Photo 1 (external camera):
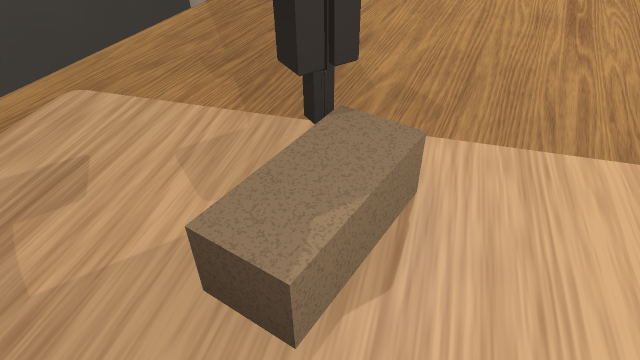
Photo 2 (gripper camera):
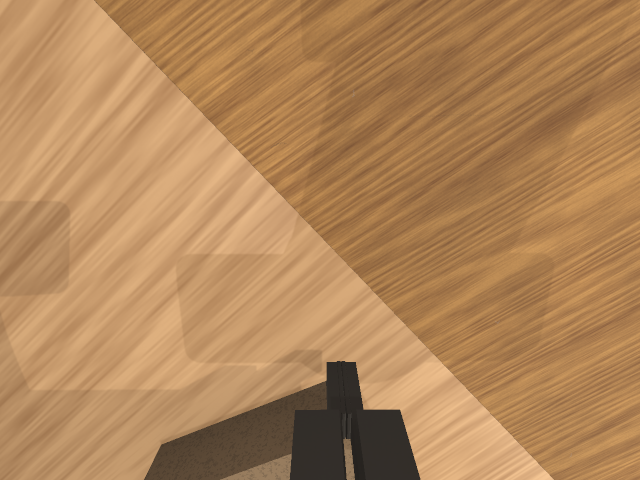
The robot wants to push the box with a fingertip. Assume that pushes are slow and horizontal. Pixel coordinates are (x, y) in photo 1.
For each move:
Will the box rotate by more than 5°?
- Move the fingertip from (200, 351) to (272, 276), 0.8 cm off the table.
No.
